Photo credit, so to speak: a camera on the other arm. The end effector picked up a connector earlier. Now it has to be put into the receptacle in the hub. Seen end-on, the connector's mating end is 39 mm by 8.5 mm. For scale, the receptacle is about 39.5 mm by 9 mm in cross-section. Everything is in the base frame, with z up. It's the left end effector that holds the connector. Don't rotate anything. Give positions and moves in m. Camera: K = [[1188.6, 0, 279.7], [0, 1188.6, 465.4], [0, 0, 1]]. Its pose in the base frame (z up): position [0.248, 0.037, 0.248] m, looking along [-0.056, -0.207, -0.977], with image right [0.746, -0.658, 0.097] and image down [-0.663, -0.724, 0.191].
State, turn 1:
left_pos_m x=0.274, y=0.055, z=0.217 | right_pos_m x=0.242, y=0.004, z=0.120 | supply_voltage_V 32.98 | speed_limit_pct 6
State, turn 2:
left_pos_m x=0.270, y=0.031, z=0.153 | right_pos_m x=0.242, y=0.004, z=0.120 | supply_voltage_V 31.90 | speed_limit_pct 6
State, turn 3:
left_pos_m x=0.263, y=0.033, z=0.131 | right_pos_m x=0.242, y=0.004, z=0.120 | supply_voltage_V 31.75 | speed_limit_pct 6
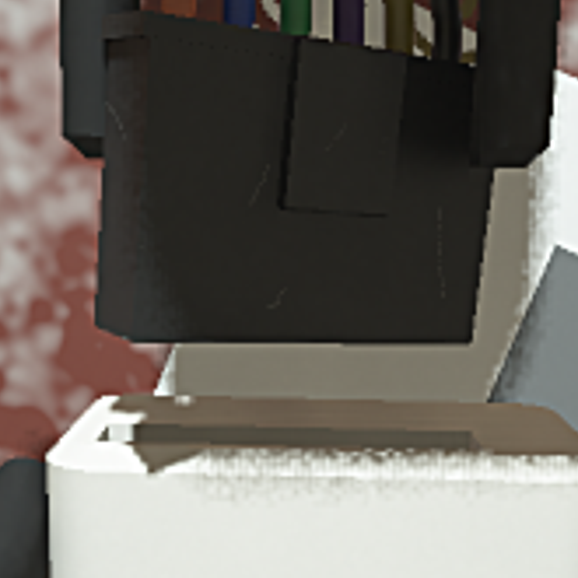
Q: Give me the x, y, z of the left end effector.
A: x=0.263, y=0.033, z=0.131
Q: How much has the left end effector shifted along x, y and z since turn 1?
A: x=-0.011, y=-0.022, z=-0.086
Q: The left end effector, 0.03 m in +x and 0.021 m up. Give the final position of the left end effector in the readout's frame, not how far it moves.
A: x=0.293, y=0.033, z=0.152
